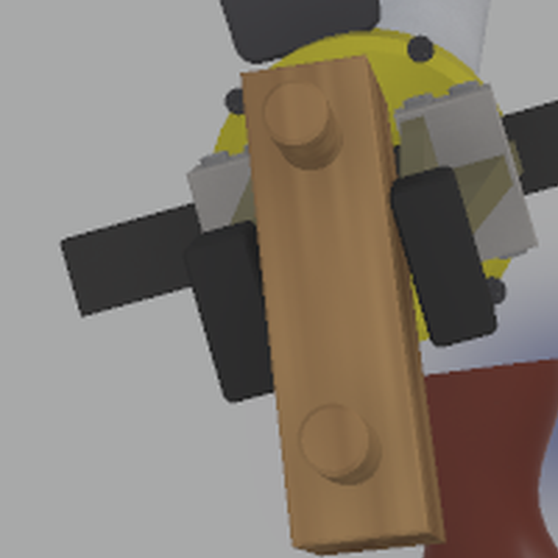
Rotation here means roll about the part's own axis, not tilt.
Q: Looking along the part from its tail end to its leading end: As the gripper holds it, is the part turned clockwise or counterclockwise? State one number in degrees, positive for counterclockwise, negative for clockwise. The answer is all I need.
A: 8
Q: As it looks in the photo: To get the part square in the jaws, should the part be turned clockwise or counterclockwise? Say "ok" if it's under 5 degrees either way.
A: Counterclockwise
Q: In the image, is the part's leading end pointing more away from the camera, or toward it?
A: Toward
